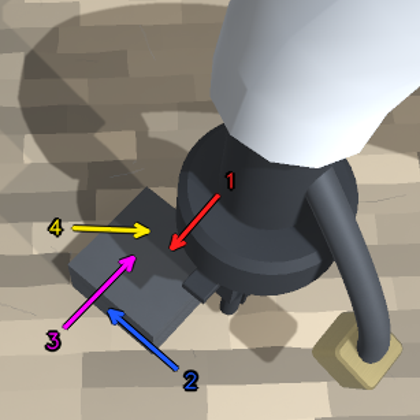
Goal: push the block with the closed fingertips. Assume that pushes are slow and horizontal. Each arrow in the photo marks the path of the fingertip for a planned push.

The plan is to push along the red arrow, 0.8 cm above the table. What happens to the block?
It slides along with almost no turn.
